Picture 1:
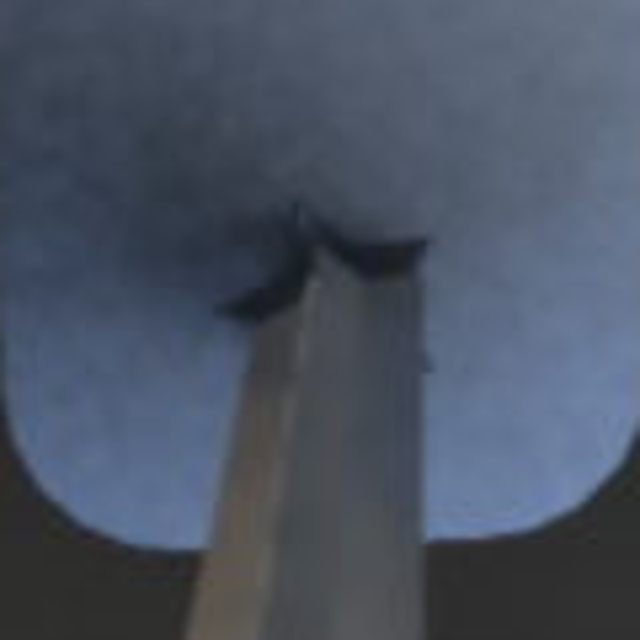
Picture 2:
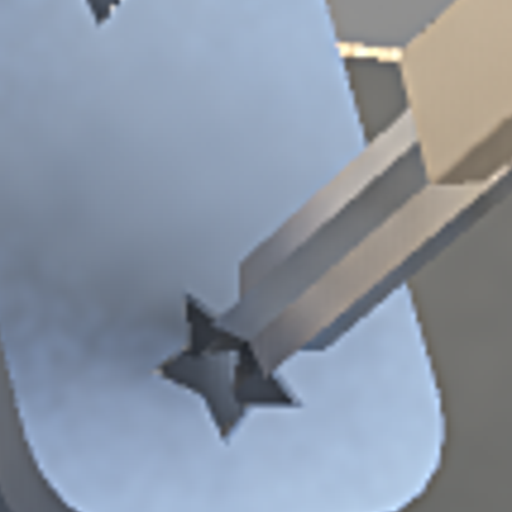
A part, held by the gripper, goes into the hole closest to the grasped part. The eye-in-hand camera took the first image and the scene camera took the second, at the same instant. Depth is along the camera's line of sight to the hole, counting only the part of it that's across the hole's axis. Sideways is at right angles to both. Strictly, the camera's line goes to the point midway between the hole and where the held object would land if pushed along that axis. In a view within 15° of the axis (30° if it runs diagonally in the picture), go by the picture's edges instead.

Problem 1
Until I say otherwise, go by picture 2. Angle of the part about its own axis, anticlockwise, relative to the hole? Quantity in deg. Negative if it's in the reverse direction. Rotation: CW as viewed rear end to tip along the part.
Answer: -0.5
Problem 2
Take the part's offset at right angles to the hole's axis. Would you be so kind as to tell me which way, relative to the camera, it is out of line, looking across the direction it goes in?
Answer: Away from the camera
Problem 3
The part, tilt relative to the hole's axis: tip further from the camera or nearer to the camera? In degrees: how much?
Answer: further, 5.2°
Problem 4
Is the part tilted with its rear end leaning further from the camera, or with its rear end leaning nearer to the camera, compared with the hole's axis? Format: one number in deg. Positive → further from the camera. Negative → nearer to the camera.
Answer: -5.2
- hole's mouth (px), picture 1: [336, 307]
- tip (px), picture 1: [347, 327]
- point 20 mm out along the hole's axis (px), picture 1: [348, 407]
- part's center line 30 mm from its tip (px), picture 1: [327, 536]
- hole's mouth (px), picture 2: [229, 365]
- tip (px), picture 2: [270, 319]
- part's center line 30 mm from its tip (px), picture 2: [404, 200]
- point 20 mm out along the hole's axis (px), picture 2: [327, 279]
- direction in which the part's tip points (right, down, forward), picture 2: [-0.52, 0.41, 0.75]
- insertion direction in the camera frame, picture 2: [-0.56, 0.45, 0.69]
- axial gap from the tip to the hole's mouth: 8.2 mm
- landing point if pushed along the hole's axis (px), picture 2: [230, 354]
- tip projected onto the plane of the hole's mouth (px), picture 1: [342, 291]
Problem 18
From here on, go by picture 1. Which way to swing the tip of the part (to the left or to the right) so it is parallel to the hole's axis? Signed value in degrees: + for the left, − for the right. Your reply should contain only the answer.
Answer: 4.7
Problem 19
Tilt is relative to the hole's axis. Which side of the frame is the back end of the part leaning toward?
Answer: Left
